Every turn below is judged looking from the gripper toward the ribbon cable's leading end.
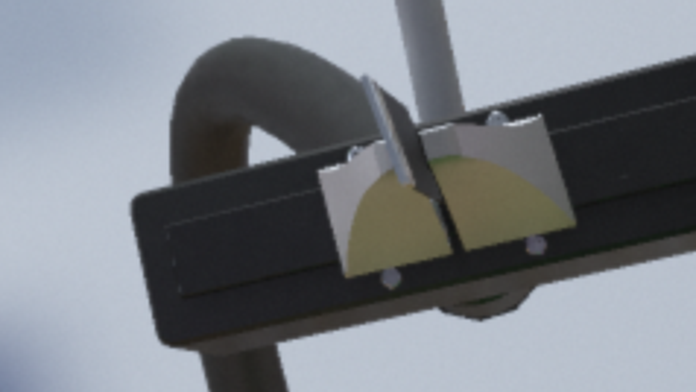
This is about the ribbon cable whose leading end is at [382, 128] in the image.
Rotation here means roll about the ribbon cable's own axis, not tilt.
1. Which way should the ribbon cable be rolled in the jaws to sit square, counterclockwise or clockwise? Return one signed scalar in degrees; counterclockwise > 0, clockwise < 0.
4.8

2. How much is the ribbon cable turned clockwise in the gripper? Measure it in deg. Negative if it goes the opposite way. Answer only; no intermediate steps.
4.8
